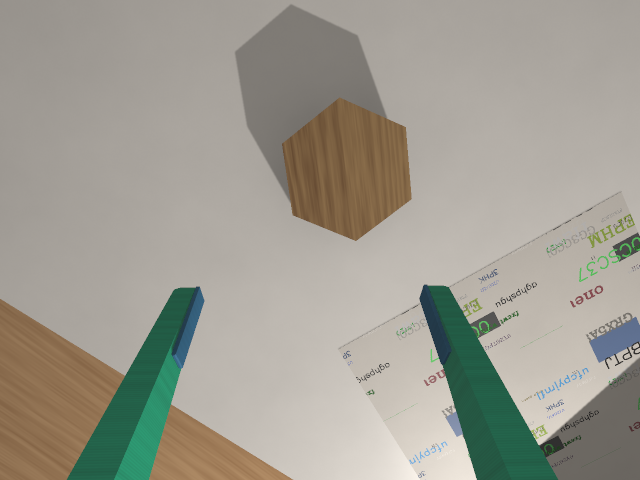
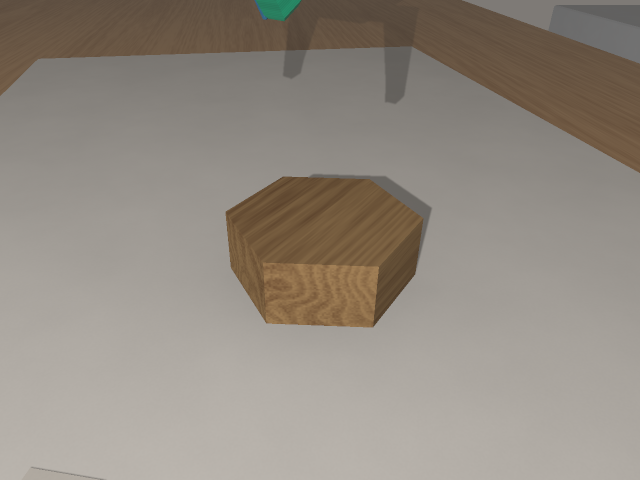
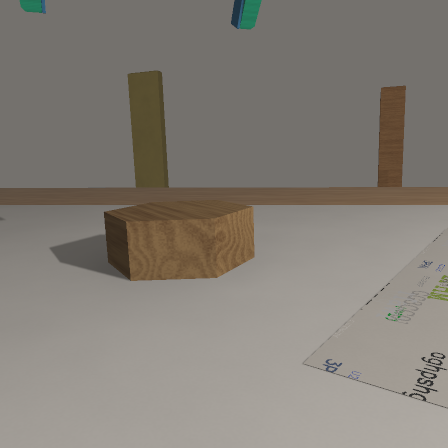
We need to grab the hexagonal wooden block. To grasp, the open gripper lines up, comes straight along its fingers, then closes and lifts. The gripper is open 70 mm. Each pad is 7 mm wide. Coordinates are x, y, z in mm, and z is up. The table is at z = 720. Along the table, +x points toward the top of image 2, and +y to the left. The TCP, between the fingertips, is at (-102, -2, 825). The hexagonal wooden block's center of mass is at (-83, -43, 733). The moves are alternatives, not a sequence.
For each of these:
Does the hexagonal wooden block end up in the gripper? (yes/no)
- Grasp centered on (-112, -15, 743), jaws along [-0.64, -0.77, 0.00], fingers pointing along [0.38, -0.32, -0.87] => no
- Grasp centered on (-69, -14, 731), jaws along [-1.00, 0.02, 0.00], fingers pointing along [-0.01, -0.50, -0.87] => no
